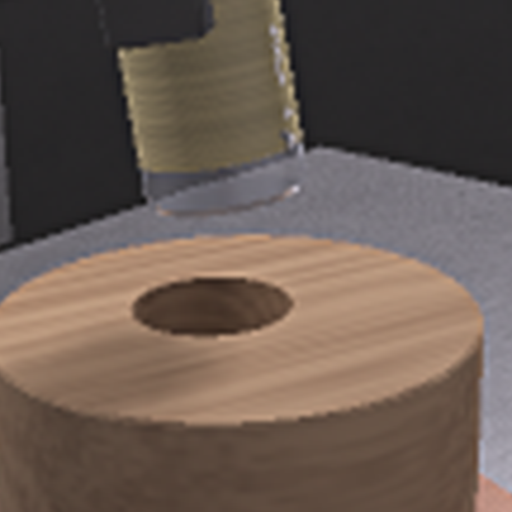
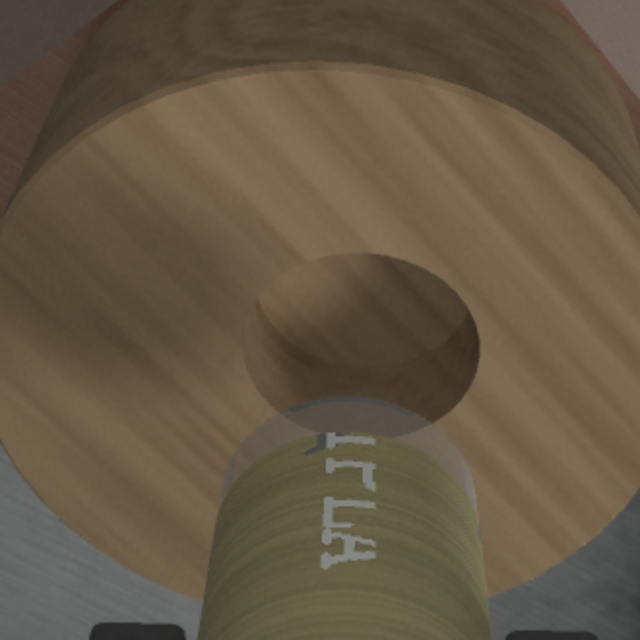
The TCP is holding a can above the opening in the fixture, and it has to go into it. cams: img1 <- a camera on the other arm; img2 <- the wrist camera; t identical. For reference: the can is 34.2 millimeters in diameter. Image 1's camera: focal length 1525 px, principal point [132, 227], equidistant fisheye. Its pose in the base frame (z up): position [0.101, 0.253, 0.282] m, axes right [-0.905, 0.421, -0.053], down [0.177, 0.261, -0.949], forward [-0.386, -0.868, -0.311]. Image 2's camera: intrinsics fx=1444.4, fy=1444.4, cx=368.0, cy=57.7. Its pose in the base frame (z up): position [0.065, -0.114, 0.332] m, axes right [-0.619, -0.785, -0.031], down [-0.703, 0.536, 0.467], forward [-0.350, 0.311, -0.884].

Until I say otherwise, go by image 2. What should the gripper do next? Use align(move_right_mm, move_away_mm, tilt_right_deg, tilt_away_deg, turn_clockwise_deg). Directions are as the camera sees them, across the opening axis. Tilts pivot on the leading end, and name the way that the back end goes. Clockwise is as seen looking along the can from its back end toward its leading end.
align(0.6, -4.6, -1, 8, 0)
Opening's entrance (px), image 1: [211, 305]
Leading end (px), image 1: [228, 195]
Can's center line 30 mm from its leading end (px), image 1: [203, 55]
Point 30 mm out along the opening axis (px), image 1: [206, 171]
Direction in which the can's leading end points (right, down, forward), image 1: [0.18, 0.95, 0.25]
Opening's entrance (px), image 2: [361, 350]
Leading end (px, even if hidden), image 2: [348, 497]
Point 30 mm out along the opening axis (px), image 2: [352, 499]
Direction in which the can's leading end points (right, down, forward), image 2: [0.00, -0.34, 0.94]
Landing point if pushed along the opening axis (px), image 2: [355, 374]
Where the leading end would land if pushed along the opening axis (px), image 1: [231, 307]

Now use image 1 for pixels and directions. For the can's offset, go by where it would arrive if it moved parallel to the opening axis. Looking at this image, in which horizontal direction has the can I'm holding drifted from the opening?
To the right.

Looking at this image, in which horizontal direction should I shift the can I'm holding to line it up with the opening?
To the left.

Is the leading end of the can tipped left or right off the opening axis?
Right

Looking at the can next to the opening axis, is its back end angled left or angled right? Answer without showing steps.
Left
